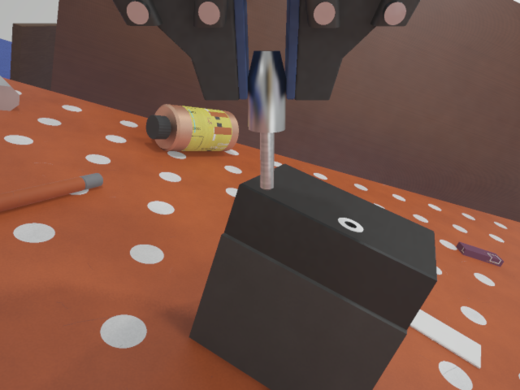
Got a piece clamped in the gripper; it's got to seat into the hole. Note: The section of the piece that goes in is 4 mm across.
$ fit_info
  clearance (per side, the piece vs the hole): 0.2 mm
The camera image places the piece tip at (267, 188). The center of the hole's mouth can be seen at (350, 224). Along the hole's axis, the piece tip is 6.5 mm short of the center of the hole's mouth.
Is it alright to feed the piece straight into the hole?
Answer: No. Swing the piece's back end 17.5 degrees to the right and 5.1 degrees further from the camera, pivoting on its bottom. Shift the piece 28.5 mm to the right and 15.6 mm further from the camera. Then push it straight in.
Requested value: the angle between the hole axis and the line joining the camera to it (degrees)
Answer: 69.0 degrees
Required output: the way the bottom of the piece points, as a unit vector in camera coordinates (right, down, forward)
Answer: [0.00, 0.92, 0.40]
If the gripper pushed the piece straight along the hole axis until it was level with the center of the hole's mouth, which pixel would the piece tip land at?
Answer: (260, 207)
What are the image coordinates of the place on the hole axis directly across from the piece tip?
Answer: (358, 207)
